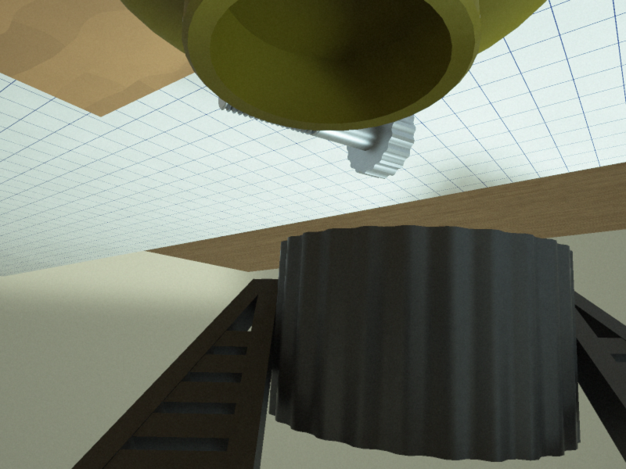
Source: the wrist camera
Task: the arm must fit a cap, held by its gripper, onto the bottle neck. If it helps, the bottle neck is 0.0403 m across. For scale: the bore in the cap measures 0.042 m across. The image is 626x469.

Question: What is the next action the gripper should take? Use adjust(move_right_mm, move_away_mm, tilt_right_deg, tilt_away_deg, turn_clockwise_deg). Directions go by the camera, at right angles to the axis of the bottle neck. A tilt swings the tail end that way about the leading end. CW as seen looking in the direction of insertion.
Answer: adjust(-12.8, -21.5, 3, -3, 0)
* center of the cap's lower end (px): (416, 253)
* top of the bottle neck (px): (329, 67)
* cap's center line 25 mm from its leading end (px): (413, 407)
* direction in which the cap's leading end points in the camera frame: [0.06, -0.98, 0.18]
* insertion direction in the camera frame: [0.02, -0.97, 0.24]
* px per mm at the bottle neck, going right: 7.1
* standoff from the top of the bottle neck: 22.5 mm
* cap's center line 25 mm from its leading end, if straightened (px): (421, 408)
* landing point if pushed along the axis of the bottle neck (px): (412, 133)
